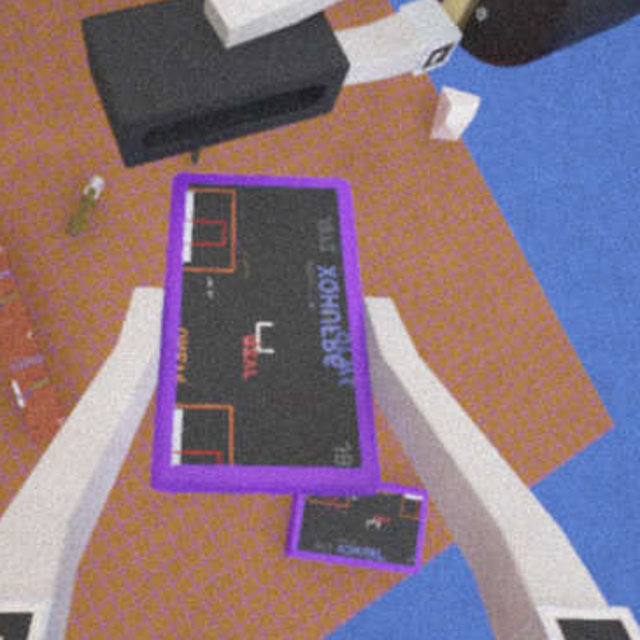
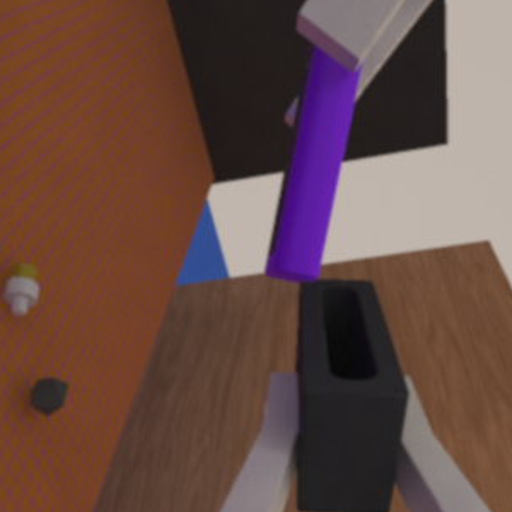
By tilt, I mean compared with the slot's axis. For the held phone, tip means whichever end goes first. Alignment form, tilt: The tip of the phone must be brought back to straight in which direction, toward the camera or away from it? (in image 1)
The tip must be brought back 17° toward the camera.

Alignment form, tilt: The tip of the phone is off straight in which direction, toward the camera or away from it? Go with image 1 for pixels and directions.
The tip is off straight by 17° away from the camera.

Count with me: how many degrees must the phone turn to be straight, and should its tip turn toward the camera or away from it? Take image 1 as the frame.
17 degrees, toward the camera.

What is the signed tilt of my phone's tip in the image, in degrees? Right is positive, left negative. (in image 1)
18°

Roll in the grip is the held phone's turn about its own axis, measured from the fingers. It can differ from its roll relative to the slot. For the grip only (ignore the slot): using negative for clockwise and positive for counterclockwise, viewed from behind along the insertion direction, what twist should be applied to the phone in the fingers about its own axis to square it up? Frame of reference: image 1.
-2°

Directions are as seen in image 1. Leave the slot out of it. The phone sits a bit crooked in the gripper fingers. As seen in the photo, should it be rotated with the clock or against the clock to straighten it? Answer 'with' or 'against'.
with

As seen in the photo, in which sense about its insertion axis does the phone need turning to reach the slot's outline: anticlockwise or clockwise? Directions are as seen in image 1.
clockwise

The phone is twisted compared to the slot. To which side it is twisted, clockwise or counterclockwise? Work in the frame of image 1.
Counterclockwise

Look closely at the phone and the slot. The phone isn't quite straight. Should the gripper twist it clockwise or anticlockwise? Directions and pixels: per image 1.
clockwise

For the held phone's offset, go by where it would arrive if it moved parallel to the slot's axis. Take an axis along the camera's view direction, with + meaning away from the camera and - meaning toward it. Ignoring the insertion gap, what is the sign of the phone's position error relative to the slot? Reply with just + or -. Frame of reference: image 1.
+

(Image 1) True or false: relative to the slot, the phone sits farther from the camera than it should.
True

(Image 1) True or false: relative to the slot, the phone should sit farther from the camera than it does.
False
